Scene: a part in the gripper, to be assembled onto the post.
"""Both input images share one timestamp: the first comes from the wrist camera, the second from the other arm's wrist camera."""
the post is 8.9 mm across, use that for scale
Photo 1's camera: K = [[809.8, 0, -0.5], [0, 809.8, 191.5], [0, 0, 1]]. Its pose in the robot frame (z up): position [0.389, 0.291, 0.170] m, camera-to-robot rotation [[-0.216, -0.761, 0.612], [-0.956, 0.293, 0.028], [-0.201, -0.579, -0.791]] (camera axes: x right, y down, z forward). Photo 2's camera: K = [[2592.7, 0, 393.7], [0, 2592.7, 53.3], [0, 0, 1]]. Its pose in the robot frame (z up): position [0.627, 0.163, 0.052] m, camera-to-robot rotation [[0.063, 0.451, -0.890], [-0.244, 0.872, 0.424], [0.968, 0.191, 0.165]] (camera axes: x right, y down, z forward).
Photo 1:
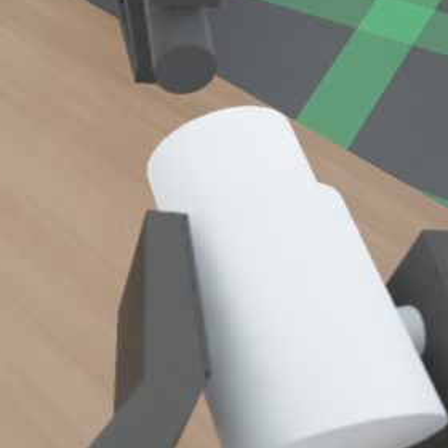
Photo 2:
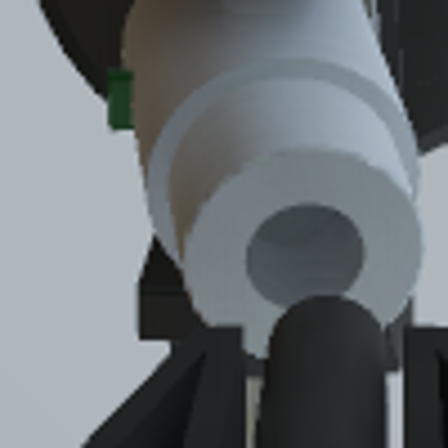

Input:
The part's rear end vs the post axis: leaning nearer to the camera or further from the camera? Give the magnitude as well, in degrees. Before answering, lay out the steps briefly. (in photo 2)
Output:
Leading end at [305, 257]
30 mm back along its center line: [259, 94]
If it were straight, that would be at [316, 163]
The difference has a component of 67.0 px nearer to the camera
At about 10.88 px/mm, that's 67.0 / 10.88 = 6.2 mm
Its rear end leans asin(6.2 / 30) = 12° that way, so its leading end points further from the camera
Final answer: Nearer, 12°
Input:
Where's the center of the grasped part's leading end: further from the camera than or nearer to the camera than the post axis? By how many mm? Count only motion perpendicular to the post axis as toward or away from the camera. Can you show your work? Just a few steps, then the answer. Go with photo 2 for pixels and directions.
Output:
Photo 2: leading end at [305, 257], post at [327, 352]
Photo 1: leading end at [217, 151], post at [185, 70]
Let g be the gap along the axis, d the offset away from photo 2's camera, and s the offset to the right in photo 2
s ≈ -2.4 mm
In photo 2 it looks 7.3 mm out along the axis: 0.32 g - 0.95 d - 0.02 s = 7.3
In photo 1 it looks 11.4 mm out along the axis: 0.64 g - 0.17 d - 0.75 s = 11.4
Solving: g = 14.2 mm, d = -2.8 mm
Final answer: Nearer, 2.8 mm
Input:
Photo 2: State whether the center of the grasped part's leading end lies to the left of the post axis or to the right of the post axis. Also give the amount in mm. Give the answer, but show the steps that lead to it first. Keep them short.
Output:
Leading end at [305, 257], post at [327, 352]
Gap along the axis ≈ 14.3 mm
Pushed straight on, it lands at [298, 312]
Its miss has a component of 32.8 px to the left
Scale that way ≈ 13.65 px/mm
Offset = 32.8 / 13.65 = 2.4 mm
Final answer: Left, 2.4 mm
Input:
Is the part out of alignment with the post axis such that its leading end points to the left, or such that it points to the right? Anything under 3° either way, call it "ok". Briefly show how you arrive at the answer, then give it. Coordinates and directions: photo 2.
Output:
Leading end at [305, 257]
30 mm back along its center line: [259, 94]
If it were straight, that would be at [316, 163]
The difference has a component of 63.3 px to the left
At about 11.19 px/mm, that's 63.3 / 11.19 = 5.7 mm
Its rear end leans asin(5.7 / 30) = 11° that way, so its leading end points to the right
Final answer: Right
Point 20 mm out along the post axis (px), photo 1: [202, 170]
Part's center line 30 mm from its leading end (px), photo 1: [301, 363]
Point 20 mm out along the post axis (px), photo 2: [333, 274]
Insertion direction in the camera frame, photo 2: [0.00, 0.20, -0.98]
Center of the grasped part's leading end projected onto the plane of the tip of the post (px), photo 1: [203, 83]
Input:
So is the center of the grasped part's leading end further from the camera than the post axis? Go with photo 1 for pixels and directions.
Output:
Yes
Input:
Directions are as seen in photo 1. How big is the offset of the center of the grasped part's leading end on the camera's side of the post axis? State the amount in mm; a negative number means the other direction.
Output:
-3.0
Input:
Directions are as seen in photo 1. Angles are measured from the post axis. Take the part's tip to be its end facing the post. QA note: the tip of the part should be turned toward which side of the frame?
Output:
Right
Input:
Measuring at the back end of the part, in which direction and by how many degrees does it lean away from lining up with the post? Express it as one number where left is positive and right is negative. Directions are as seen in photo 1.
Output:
-9°
